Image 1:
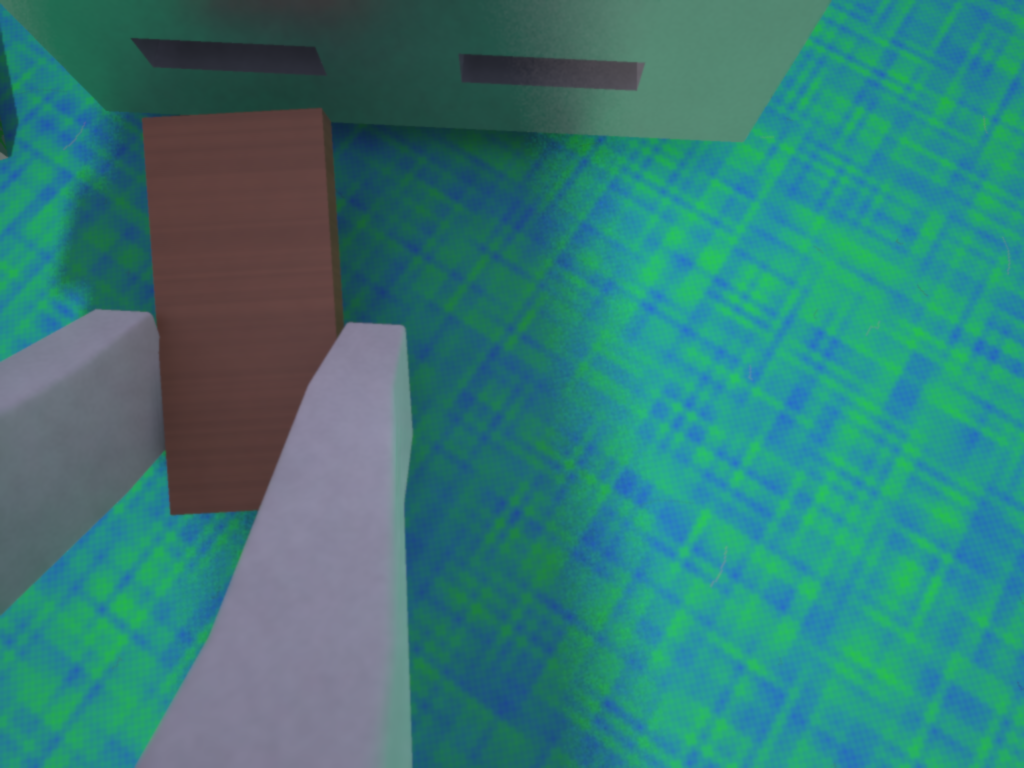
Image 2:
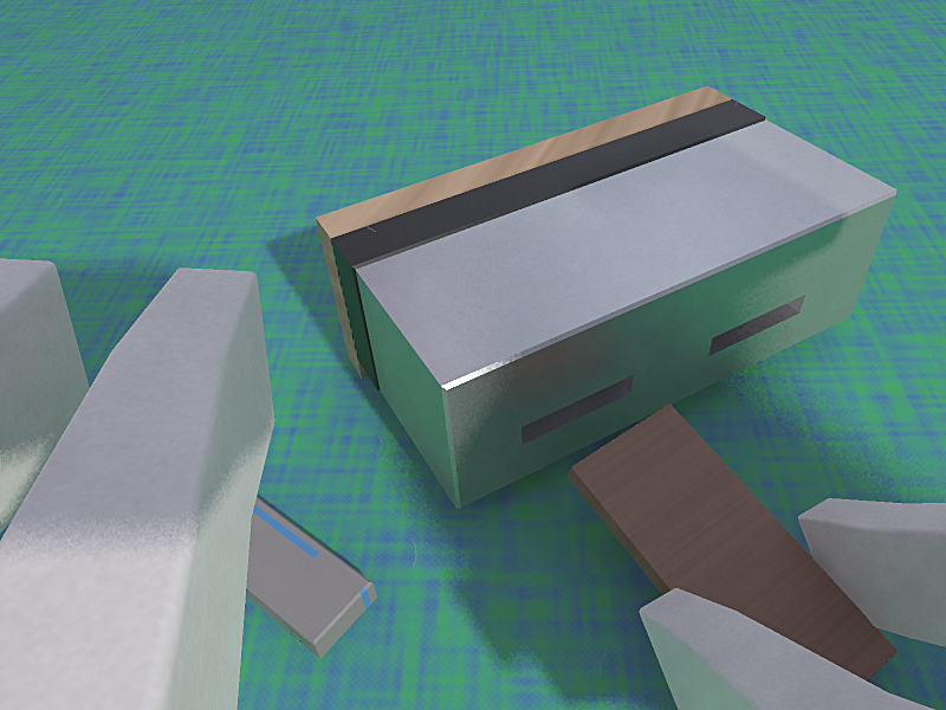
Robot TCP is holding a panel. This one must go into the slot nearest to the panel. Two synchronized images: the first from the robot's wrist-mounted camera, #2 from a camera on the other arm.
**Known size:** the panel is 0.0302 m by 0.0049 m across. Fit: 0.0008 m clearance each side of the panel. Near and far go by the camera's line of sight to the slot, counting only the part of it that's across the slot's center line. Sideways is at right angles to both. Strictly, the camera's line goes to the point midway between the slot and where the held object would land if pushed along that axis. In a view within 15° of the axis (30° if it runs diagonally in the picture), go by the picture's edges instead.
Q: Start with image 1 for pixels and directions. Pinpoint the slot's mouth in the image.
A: (231,57)
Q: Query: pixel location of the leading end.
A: (238,118)
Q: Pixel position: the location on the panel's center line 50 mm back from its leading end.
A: (258,407)
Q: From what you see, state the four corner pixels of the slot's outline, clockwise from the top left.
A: (129,37), (315,46), (327,75), (153,67)
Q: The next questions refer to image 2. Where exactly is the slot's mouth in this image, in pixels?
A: (578,409)
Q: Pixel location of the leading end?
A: (619,438)
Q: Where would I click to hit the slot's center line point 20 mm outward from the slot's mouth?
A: (629,466)
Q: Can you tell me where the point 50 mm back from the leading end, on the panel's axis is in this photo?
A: (778,623)
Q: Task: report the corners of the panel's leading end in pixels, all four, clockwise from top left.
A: (570,466), (669,403), (663,413), (566,475)
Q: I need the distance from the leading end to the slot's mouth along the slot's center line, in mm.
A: 12 mm
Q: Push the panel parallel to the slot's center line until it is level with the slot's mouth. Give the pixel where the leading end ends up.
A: (589,405)
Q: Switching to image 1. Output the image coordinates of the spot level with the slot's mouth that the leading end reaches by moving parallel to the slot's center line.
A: (250,60)
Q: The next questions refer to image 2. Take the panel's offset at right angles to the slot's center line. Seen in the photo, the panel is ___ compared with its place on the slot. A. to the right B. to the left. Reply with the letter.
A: A
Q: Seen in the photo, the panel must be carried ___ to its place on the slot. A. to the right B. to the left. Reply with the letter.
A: B
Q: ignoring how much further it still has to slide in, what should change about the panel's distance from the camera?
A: make it closer
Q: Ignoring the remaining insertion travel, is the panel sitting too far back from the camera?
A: Yes.
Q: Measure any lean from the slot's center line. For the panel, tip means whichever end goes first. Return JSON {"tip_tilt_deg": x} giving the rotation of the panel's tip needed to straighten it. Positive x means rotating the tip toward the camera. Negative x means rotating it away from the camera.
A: {"tip_tilt_deg": -16}
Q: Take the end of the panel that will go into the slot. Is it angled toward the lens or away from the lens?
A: Toward the lens
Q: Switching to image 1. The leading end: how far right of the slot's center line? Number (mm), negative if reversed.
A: 3
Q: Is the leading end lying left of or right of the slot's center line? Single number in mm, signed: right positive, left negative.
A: 3
